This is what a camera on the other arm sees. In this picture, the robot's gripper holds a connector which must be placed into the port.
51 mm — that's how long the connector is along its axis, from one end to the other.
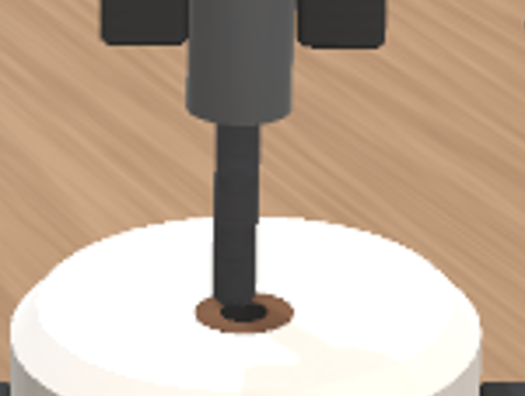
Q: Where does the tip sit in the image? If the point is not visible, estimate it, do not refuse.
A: (233, 300)
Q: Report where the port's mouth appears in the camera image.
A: (244, 312)
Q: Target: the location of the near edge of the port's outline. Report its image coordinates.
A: (244, 322)
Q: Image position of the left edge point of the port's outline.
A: (219, 312)
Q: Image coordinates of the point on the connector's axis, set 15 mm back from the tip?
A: (237, 140)
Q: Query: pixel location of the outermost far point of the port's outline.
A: (244, 302)
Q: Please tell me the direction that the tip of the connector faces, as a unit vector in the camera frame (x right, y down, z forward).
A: [-0.03, 0.99, 0.17]
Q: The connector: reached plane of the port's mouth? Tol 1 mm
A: Yes
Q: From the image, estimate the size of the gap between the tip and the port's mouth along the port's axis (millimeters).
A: 0.2
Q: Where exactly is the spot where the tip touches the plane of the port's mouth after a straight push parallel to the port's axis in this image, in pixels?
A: (233, 302)
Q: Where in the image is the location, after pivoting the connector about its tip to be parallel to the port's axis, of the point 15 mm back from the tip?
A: (233, 138)
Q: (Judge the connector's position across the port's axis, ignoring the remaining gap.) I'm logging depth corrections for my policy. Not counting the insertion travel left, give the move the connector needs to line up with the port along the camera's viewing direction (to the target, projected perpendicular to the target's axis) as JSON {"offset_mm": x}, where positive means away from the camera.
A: {"offset_mm": -2.1}
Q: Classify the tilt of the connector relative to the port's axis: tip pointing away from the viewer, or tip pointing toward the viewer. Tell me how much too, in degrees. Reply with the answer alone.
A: 1° away
